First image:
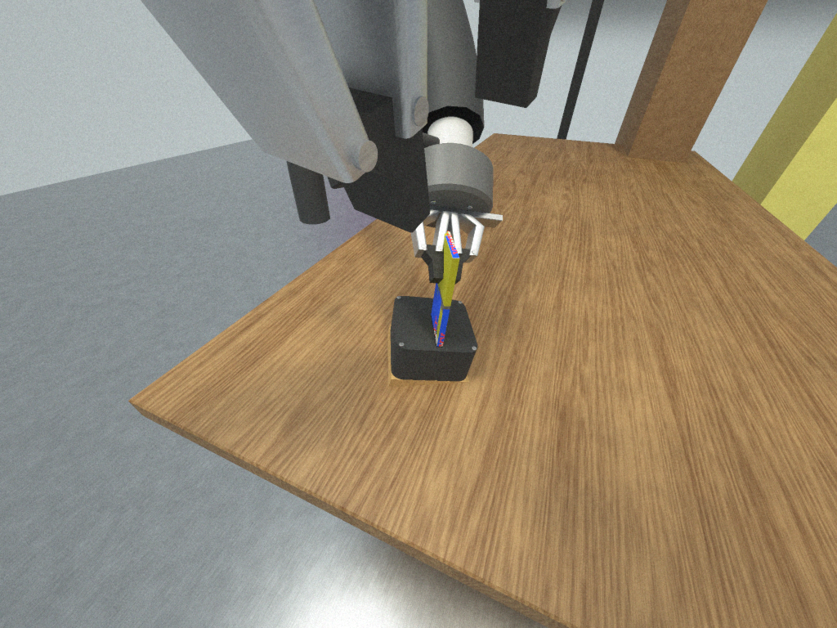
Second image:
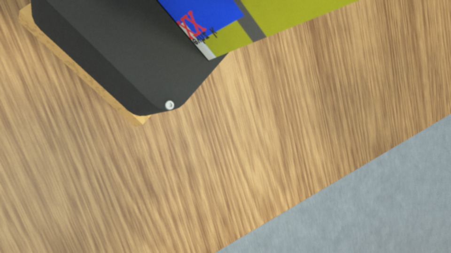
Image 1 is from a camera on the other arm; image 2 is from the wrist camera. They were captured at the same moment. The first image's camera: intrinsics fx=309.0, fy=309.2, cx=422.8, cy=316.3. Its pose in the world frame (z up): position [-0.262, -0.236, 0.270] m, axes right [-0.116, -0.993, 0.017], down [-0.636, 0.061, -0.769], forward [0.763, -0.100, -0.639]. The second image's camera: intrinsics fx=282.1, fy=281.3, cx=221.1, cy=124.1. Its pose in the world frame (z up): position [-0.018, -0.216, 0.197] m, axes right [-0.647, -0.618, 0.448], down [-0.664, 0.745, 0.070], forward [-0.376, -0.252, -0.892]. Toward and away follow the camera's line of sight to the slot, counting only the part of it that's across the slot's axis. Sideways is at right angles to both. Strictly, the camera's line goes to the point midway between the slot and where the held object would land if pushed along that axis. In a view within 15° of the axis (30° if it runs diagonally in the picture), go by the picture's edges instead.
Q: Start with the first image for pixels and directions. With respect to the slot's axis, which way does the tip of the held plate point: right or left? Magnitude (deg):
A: Right, 4°

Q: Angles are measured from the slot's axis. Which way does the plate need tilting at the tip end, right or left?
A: Left

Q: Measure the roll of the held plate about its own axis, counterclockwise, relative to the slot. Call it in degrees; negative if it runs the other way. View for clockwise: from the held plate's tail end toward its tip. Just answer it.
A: 0

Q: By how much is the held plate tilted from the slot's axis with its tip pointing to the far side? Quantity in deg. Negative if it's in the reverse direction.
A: 1

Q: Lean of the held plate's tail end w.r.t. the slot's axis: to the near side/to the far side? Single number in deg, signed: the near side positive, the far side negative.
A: 1
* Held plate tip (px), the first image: (436, 329)
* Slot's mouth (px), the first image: (436, 330)
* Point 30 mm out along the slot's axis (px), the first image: (442, 307)
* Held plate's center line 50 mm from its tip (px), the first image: (443, 290)
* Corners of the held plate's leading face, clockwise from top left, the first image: (431, 314), (436, 314), (442, 346), (436, 346)
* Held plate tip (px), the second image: (181, 20)
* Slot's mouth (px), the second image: (180, 20)
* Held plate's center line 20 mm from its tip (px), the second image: (197, 7)
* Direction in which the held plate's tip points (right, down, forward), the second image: [-0.50, -0.01, 0.87]
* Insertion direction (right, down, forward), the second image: [-0.54, 0.04, 0.84]
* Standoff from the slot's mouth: 0.5 mm
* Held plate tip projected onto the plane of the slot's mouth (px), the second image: (180, 20)
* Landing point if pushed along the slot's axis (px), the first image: (436, 330)
